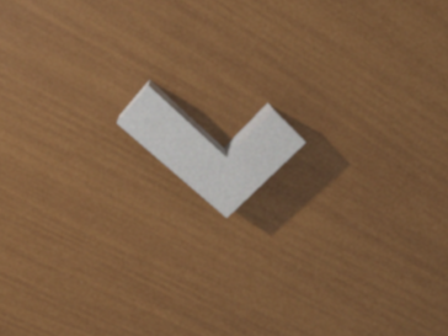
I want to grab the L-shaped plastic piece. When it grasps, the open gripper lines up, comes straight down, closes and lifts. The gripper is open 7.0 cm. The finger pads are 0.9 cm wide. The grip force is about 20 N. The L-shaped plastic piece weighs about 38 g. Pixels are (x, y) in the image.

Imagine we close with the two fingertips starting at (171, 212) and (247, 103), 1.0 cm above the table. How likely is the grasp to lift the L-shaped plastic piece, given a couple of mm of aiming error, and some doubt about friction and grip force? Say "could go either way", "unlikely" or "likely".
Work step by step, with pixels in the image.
Way in: clear.
The fingers overlap it by 0.7 cm from their tips.
Width at the pads: 2.4 cm
Once gripped, the pads press on it about 10° from head-on.
Weight: about 38 g
Center of mass: (211, 149), 0.8 cm horizontally from the middle of where it's gripped
The pads can hold that.
Answer: likely
